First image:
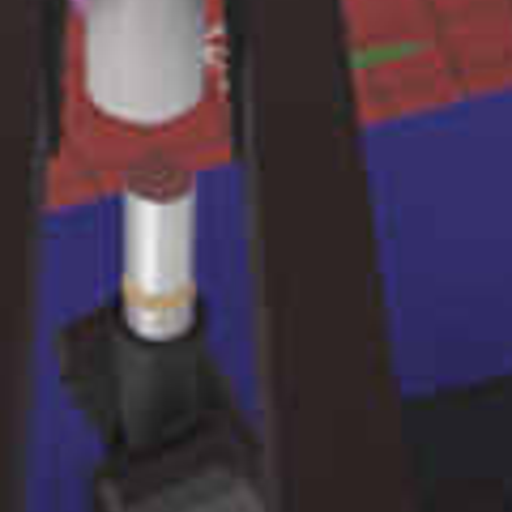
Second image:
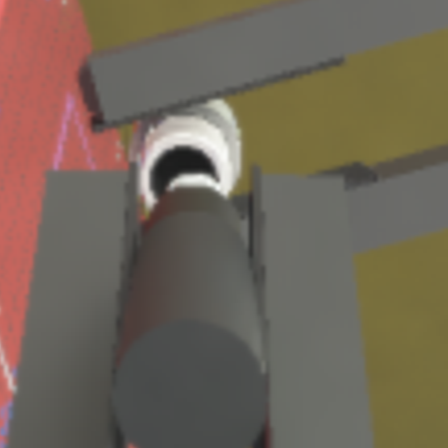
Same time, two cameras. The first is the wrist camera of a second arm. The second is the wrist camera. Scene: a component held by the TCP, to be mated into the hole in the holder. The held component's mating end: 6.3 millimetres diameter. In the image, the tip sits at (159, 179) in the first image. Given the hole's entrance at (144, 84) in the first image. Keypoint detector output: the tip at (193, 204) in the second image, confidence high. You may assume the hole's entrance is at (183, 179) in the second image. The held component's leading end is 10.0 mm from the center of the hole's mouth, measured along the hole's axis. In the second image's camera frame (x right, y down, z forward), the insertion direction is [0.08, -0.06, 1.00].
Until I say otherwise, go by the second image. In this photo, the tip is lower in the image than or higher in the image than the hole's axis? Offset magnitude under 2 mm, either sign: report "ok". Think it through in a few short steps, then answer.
Tip at (193, 204), hole at (183, 179)
Gap along the axis ≈ 10.0 mm
Pushed straight in, it lands at (194, 189)
Its miss has a component of 9.6 px down in the image
Scale that way ≈ 9.46 px/mm
Offset = 9.6 / 9.46 = 1.0 mm
So: ok
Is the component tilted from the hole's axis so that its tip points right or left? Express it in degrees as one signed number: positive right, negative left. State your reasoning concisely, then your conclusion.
Tip at (193, 204)
50 mm back along its center line: (192, 306)
If it were straight, that would be at (192, 306)
The difference has a component of 0.0 px left
At about 13.24 px/mm, that's 0.0 / 13.24 = 0.0 mm
Its back end leans asin(0.0 / 50) = 0° that way
So: 0
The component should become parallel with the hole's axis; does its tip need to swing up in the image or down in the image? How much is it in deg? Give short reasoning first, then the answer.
Tip at (193, 204)
50 mm back along its center line: (192, 306)
If it were straight, that would be at (192, 306)
The difference has a component of 0.0 px up in the image
At about 13.07 px/mm, that's 0.0 / 13.07 = 0.0 mm
Its back end leans asin(0.0 / 50) = 0° that way
So: 0 deg
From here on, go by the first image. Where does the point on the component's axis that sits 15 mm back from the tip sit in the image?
(158, 302)
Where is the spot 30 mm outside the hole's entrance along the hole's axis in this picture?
(144, 334)
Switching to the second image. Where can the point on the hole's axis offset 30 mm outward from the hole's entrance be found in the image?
(181, 227)
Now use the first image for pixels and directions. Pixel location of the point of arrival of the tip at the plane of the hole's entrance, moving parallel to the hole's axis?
(160, 91)
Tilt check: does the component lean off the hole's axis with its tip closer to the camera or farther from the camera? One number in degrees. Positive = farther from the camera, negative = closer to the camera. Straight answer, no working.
0
